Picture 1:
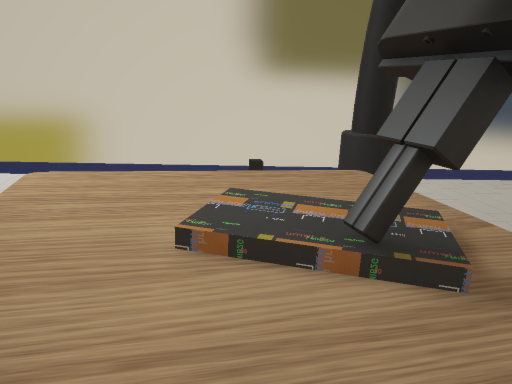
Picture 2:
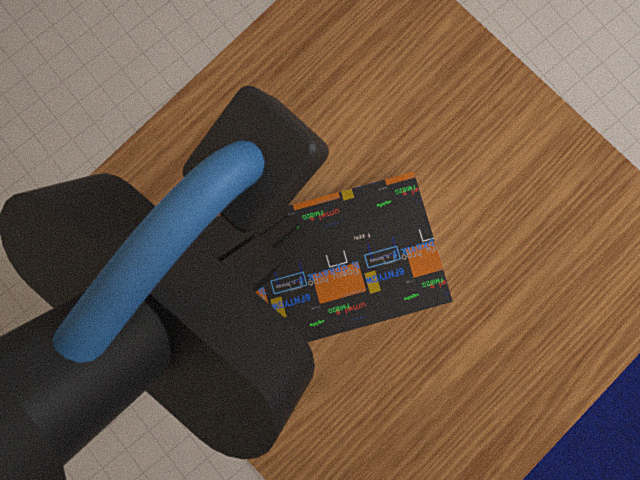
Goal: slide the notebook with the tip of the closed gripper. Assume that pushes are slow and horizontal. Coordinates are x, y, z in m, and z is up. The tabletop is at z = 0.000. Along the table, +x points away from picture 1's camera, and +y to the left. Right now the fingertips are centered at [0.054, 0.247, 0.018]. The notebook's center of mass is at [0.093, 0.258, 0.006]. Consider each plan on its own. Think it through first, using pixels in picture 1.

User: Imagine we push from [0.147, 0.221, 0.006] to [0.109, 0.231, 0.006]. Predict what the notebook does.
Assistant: Center of mass: [320, 227]
Path: [360, 205] to [360, 222]
Looking along the push, its line passes 0.022 m left of the center of mass.
Pushing on the left turns it clockwise.
Answer: It slides, and turns clockwise by about 15° (seen from above).

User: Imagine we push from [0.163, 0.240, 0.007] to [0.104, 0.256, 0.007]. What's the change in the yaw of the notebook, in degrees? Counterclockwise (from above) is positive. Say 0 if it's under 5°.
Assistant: Center of mass: [320, 227]
Path: [330, 196] to [322, 220]
The line of the push goes through the center of mass.
That leaves almost no lever to turn it.
Answer: 0

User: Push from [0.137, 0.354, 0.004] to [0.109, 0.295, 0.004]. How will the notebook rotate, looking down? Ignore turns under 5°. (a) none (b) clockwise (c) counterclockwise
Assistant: Center of mass: [320, 227]
Path: [170, 202] to [256, 219]
Looking along the push, its line passes 0.002 m right of the center of mass.
That leaves almost no lever to turn it.
Answer: a

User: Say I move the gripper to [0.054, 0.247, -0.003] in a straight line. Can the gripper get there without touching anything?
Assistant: Path of the gripper's tip: [359, 233] to [354, 273]
Height above the table: 0.018 m to -0.003 m
After 0.004 m, a finger hits the notebook at [374, 251].
Answer: No

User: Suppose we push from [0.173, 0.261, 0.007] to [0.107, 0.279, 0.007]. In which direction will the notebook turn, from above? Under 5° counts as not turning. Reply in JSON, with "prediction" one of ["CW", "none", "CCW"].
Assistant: Center of mass: [320, 227]
Path: [301, 191] to [283, 217]
Looking along the push, its line passes 0.023 m right of the center of mass.
Pushing on the right turns it counterclockwise.
Answer: {"prediction": "CCW"}

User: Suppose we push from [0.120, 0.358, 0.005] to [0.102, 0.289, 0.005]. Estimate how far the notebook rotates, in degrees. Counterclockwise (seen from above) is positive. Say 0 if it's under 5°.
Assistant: Center of mass: [320, 227]
Path: [158, 208] to [266, 222]
The line of the push goes through the center of mass.
That leaves almost no lever to turn it.
Answer: 0

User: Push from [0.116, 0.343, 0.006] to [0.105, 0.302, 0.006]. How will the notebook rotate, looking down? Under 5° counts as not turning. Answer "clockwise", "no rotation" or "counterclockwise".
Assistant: Center of mass: [320, 227]
Path: [181, 210] to [245, 218]
The line of the push goes through the center of mass.
That leaves almost no lever to turn it.
Answer: no rotation

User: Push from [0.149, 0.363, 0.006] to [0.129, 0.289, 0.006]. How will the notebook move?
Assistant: Center of mass: [320, 227]
Path: [161, 194] to [265, 207]
Looking along the push, its line passes 0.027 m left of the center of mass.
Pushing on the left turns it clockwise.
Answer: It slides, and turns clockwise by about 10° (seen from above).
